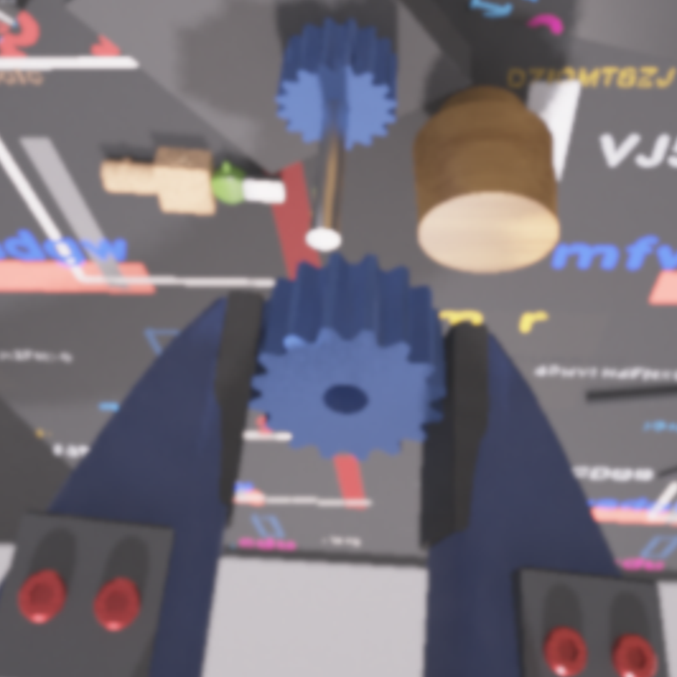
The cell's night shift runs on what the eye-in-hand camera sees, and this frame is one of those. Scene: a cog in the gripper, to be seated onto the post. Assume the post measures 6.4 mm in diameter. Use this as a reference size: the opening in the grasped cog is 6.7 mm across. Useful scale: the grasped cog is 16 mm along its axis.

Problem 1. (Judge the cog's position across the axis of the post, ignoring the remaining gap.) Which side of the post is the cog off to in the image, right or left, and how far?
Right, 6.4 mm
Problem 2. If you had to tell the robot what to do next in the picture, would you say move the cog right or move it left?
I'd say move it left.
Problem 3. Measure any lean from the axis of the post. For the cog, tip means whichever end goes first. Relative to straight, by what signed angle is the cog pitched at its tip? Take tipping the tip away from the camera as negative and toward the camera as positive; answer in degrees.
-17°
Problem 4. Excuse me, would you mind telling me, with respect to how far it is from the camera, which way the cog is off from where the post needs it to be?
Too near the camera
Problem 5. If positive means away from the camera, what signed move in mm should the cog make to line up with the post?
+25.2 mm
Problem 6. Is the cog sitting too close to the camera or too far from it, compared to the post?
Too close
